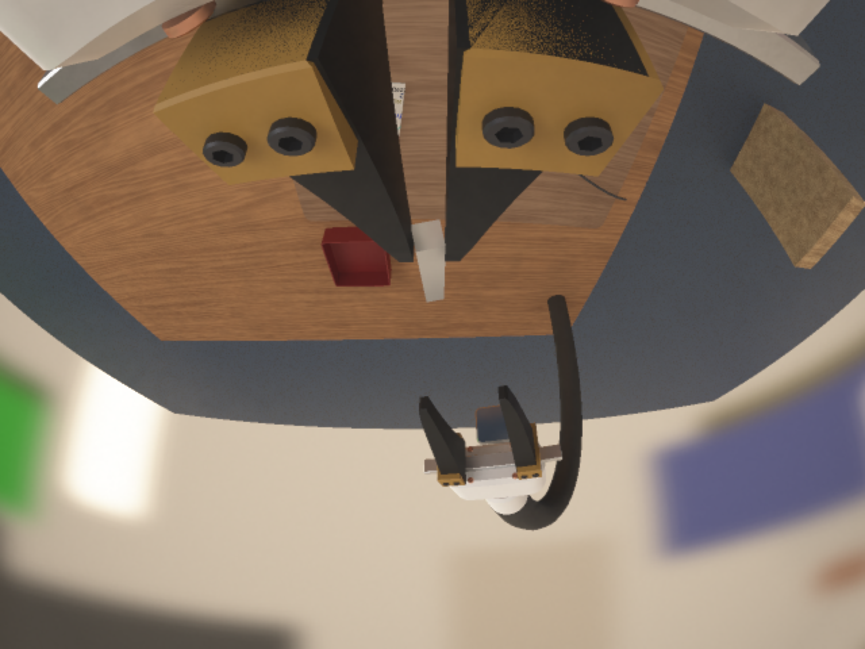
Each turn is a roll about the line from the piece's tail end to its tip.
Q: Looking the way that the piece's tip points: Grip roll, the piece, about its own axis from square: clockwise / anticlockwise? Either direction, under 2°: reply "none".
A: anticlockwise
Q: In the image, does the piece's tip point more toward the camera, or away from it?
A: away
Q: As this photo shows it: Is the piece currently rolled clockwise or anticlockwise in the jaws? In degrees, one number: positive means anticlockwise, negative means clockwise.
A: 11
